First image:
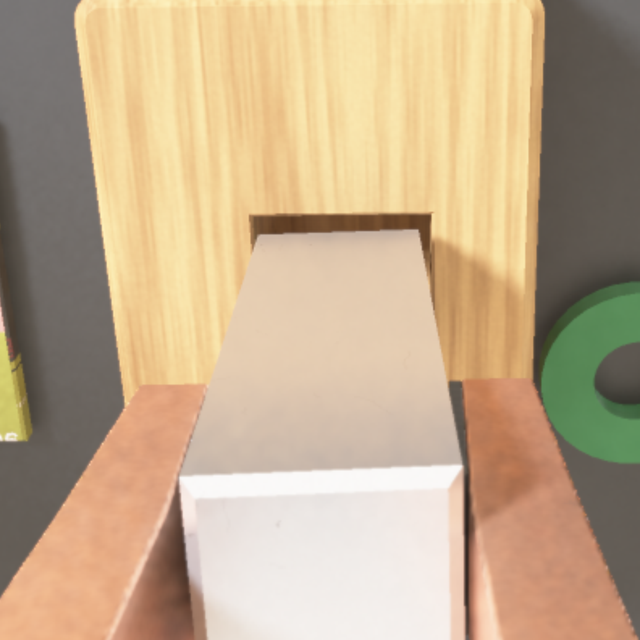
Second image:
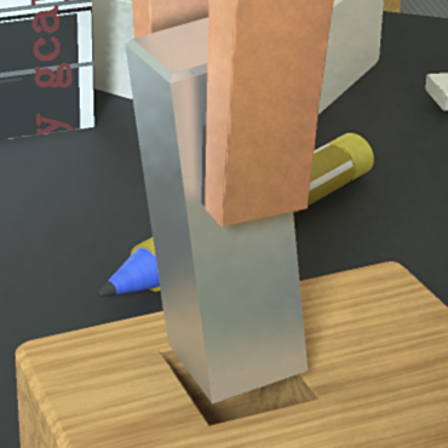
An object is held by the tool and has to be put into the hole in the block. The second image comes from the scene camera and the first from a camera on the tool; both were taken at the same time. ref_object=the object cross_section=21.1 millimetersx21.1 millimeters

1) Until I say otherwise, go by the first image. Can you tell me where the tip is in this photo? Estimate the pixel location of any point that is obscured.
[342, 305]

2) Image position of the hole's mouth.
[344, 297]

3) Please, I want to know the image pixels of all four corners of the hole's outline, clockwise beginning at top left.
[252, 216], [431, 215], [432, 373], [263, 375]

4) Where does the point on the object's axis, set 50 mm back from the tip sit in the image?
[334, 468]

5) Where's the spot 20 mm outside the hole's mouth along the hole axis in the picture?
[336, 364]

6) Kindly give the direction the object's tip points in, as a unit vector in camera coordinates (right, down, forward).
[-0.04, -0.32, 0.95]

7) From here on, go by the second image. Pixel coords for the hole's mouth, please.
[237, 373]

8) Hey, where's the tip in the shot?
[236, 361]

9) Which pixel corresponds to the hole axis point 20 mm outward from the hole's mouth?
[239, 293]

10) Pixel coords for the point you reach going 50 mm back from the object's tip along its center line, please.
[211, 150]

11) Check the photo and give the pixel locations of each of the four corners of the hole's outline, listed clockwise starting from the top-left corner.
[160, 350], [262, 327], [319, 397], [209, 424]

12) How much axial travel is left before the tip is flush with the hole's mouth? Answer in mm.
3.3 mm

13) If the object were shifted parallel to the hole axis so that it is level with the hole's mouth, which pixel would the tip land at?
[236, 374]

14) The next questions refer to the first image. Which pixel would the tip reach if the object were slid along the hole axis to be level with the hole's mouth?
[343, 295]

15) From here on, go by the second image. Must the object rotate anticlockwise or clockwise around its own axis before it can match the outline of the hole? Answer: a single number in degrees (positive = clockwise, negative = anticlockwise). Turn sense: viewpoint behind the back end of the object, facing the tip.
+1

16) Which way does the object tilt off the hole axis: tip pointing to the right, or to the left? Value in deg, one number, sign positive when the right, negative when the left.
+7

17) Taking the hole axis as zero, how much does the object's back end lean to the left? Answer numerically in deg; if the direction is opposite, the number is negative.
+7

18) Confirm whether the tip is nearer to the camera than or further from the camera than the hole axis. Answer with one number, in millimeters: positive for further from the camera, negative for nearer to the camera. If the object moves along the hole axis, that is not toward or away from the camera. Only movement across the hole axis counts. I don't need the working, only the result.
-0.3

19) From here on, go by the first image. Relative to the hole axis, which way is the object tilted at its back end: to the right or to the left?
Right

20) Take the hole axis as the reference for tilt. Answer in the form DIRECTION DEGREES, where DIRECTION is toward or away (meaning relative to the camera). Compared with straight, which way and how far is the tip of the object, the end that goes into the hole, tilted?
away 7

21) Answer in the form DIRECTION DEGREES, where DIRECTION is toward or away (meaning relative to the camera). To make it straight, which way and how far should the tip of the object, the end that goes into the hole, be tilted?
toward 7
